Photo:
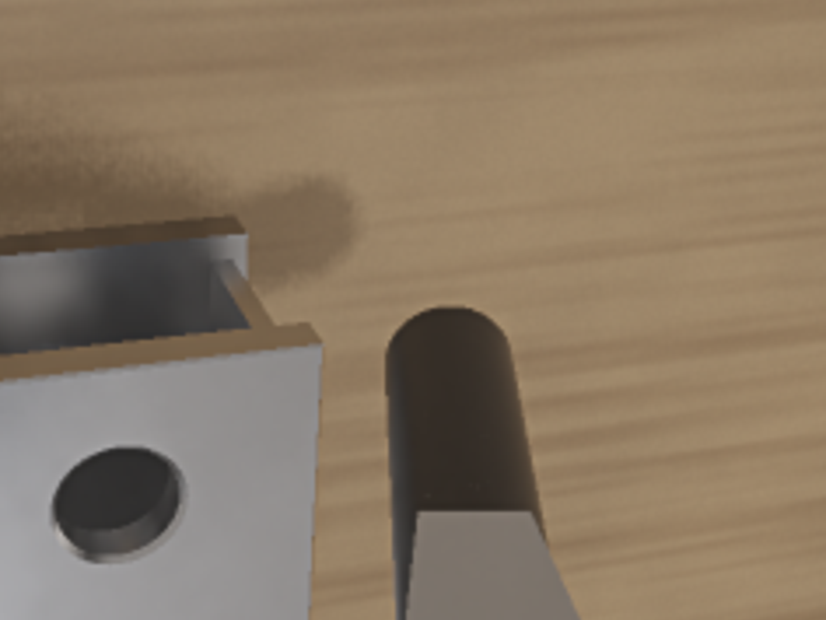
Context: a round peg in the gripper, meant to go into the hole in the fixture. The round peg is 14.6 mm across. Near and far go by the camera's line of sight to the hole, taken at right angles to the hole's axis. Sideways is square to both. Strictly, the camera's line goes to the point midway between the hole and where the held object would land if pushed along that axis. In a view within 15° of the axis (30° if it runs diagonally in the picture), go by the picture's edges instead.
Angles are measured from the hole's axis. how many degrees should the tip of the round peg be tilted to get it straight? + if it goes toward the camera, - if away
+10°

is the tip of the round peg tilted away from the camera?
yes

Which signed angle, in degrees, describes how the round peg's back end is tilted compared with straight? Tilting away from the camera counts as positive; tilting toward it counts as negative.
-10°

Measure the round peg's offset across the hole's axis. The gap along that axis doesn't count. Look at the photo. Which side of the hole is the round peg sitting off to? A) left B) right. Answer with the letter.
B

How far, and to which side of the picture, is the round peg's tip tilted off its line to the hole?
17° to the right

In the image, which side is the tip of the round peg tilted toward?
Right

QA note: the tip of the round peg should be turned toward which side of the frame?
Left
